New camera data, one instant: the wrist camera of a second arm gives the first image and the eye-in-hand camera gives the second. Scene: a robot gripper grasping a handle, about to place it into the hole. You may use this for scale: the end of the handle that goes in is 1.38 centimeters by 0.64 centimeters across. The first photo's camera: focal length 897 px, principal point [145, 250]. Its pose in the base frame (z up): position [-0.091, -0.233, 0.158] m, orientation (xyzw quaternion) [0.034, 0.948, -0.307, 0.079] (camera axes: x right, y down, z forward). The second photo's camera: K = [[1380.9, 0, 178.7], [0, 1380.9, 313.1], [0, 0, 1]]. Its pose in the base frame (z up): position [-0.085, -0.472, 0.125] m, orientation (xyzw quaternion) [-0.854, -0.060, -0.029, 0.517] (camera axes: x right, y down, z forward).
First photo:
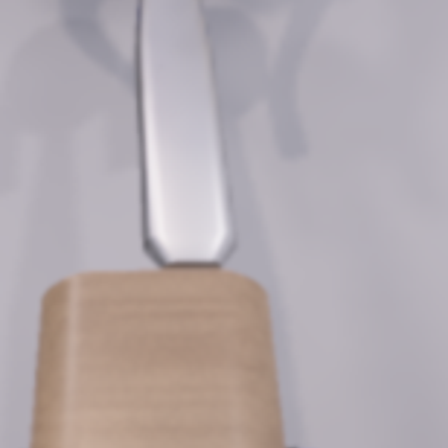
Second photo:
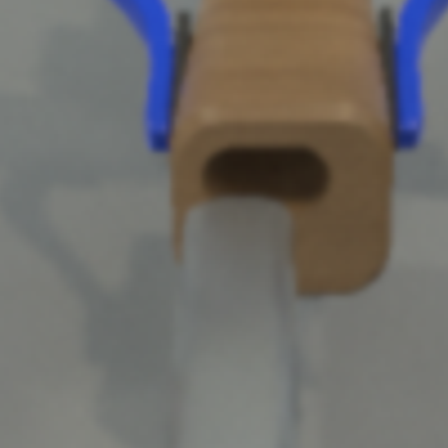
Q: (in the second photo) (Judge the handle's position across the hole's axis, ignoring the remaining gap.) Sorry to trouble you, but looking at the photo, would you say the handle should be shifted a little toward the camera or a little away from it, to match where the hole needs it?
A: toward
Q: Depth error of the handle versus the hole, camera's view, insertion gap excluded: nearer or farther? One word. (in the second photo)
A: farther
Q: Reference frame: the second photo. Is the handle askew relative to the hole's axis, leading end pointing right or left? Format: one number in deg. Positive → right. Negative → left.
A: -2
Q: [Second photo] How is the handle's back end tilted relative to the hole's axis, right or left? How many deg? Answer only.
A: right, 2°
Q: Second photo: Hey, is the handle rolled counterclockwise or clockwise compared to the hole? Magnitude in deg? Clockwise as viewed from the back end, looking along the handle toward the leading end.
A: 0°
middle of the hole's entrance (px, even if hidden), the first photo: [169, 306]
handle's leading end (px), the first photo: [192, 268]
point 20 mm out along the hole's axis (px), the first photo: [166, 196]
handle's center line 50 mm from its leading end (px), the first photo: [172, 42]
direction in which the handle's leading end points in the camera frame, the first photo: [0.03, 0.78, -0.62]
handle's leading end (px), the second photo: [238, 210]
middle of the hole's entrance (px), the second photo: [265, 179]
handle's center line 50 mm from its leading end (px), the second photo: [232, 428]
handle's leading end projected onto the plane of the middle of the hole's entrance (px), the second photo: [241, 187]
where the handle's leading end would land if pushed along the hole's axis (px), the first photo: [194, 310]
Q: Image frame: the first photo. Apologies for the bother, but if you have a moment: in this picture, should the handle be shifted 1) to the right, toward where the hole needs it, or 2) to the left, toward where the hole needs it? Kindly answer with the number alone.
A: 2
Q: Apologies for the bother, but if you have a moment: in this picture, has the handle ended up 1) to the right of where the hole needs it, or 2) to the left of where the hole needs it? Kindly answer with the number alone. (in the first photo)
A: 1
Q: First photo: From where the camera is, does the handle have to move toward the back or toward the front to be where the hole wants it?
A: front
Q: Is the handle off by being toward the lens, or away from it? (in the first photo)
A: Away from the lens, 1.3 mm.
